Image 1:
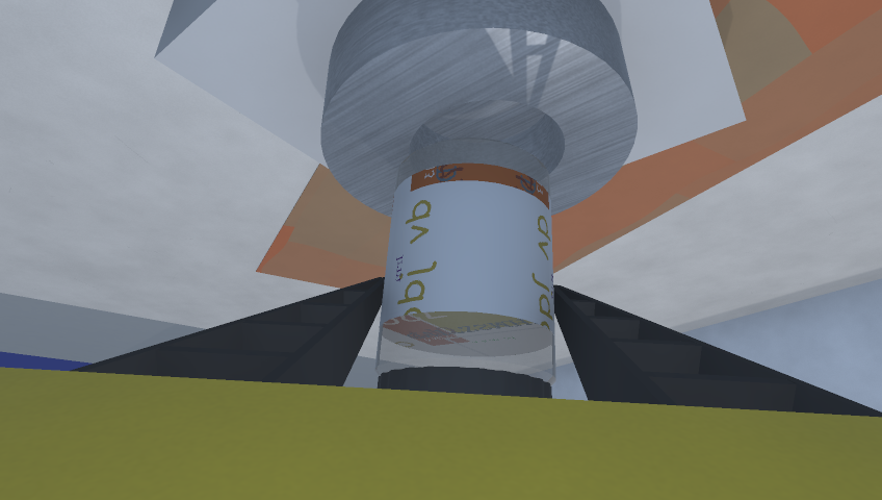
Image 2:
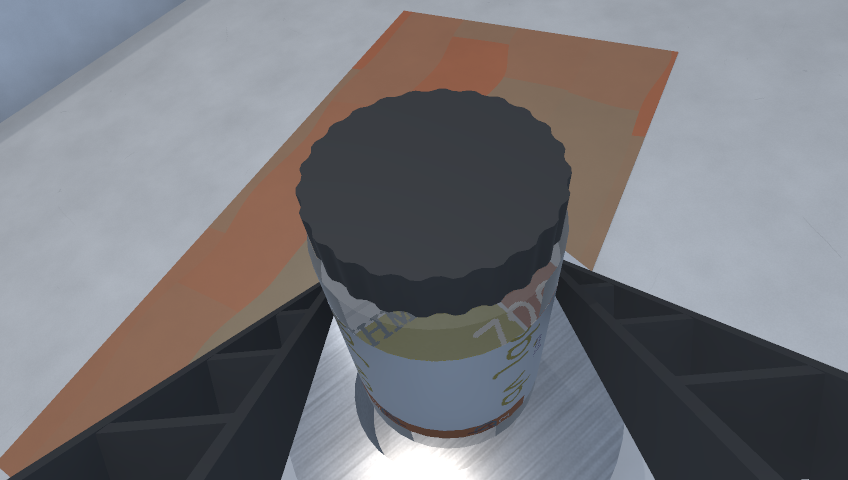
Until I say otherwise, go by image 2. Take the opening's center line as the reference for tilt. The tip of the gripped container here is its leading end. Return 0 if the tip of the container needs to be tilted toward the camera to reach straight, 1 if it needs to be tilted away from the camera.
1

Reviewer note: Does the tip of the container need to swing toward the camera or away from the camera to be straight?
The tip needs to swing 2° away from the camera.

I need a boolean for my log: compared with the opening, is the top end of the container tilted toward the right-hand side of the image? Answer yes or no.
yes

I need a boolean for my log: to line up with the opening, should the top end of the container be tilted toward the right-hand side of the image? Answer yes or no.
no

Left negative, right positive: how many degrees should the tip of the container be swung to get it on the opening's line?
5°

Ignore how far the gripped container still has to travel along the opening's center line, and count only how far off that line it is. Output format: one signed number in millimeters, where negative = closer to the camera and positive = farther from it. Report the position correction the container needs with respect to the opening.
-2

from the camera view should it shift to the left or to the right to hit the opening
to the left
